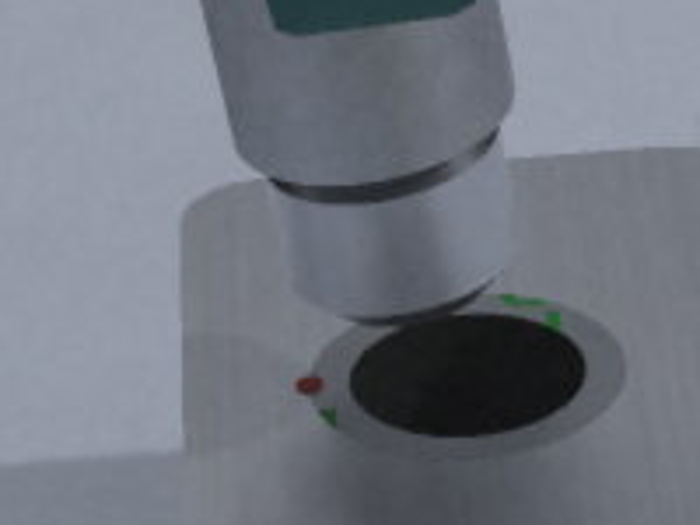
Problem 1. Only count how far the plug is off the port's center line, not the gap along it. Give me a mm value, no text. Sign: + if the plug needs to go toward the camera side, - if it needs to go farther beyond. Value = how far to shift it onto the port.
-1.5
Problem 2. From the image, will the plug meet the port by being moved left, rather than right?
No
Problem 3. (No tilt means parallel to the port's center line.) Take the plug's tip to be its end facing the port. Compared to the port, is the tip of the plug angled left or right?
Right.
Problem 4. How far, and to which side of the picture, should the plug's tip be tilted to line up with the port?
6.8° to the left
